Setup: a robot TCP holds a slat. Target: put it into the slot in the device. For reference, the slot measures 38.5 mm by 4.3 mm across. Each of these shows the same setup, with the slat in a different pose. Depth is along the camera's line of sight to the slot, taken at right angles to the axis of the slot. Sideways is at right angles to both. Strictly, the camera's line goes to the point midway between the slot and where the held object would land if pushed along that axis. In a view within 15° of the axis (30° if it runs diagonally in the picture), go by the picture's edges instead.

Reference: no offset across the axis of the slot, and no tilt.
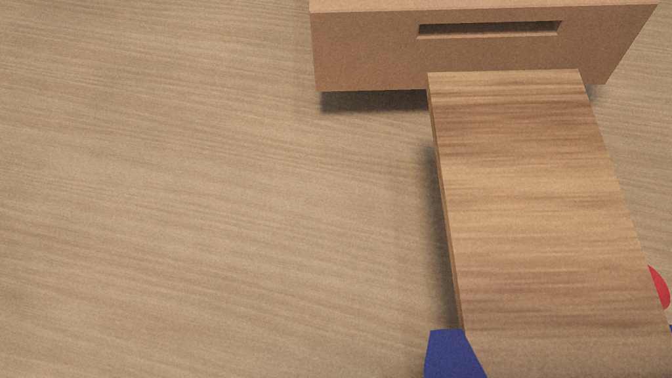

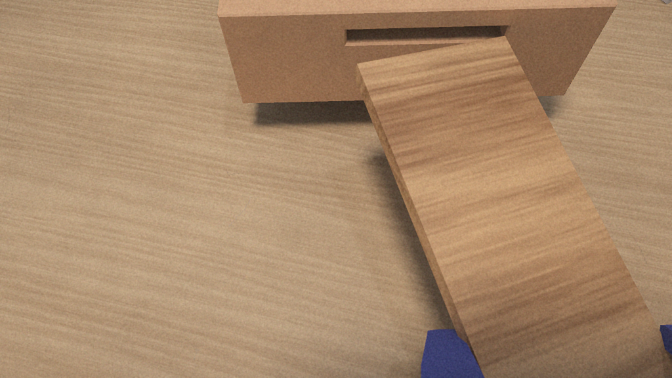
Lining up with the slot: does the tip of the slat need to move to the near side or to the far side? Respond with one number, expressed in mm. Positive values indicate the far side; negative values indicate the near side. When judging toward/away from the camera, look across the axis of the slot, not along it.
2.3
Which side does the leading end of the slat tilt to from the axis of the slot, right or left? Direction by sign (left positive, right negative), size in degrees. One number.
14.3
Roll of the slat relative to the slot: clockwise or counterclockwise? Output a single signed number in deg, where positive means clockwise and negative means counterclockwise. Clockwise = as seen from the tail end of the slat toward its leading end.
9.8
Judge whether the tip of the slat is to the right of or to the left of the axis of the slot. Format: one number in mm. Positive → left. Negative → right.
-0.5

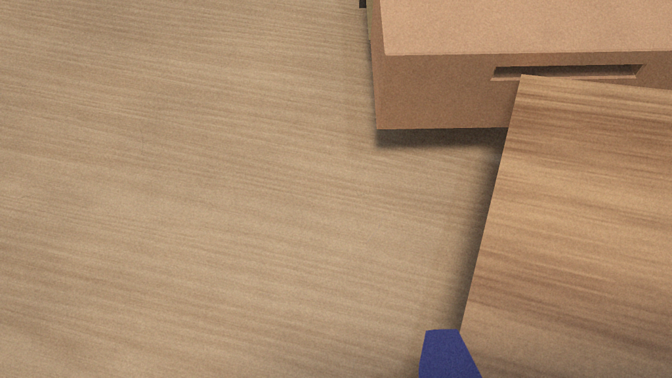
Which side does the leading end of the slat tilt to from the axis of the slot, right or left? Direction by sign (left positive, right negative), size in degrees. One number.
-17.2
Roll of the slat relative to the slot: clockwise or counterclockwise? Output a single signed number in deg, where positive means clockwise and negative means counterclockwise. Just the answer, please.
-11.1
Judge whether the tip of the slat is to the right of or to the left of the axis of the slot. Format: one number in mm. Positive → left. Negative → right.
-5.8

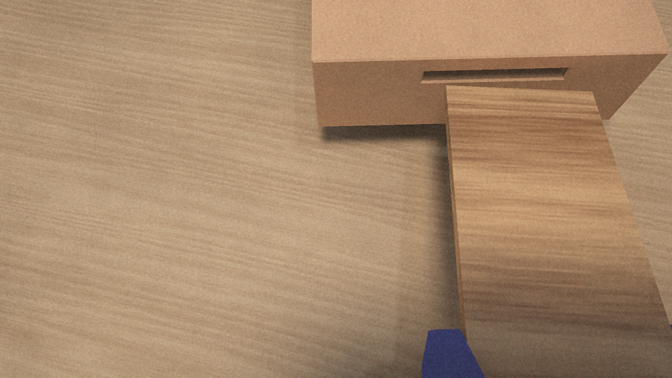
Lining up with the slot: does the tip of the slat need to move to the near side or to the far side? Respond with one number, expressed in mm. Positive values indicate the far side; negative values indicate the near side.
-3.8
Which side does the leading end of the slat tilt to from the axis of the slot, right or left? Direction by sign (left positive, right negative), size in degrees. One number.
-0.4
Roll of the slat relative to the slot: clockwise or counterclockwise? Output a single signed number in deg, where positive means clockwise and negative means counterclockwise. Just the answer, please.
0.0
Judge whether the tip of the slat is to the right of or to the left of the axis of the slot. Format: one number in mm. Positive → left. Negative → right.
-4.4

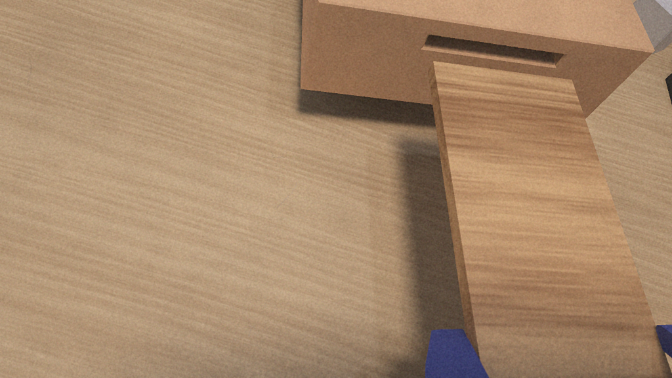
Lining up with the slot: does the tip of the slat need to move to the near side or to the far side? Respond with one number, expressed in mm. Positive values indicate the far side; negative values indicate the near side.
0.0
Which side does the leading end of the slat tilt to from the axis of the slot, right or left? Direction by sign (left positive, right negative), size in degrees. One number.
0.0
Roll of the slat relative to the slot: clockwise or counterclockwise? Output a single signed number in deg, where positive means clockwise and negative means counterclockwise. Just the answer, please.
0.0
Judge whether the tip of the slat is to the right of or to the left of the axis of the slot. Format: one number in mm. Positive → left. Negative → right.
0.0

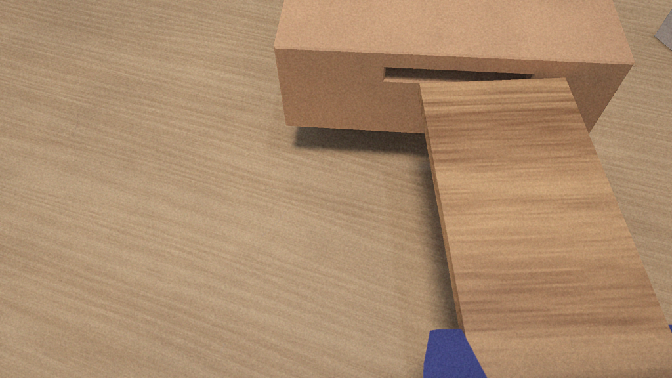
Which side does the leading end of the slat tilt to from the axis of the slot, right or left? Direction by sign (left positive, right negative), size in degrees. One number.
6.8
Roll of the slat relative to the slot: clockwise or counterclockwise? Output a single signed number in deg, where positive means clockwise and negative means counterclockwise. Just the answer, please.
0.0
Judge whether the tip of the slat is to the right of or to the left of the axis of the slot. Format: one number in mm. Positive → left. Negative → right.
-8.3

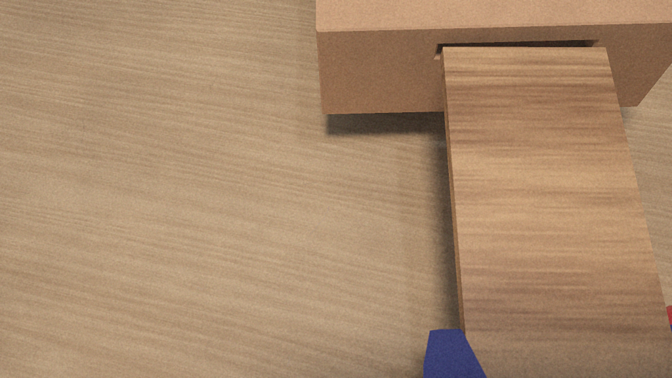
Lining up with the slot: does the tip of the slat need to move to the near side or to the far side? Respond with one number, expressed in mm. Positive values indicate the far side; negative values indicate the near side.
2.2
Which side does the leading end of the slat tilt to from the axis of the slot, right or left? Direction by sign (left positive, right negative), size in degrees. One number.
-5.4
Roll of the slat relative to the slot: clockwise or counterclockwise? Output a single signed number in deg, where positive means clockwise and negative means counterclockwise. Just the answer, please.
0.0
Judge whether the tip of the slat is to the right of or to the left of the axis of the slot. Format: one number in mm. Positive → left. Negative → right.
-1.2

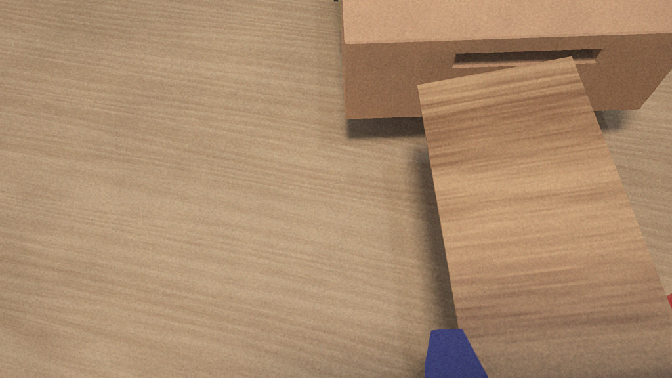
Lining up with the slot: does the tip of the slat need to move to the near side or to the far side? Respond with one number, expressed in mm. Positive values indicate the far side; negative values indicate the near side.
6.5
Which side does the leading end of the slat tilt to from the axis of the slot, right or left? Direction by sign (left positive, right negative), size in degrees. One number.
1.0
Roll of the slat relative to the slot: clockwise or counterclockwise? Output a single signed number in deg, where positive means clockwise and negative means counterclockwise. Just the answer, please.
-11.7
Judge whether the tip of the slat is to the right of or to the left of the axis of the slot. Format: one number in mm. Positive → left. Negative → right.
9.4
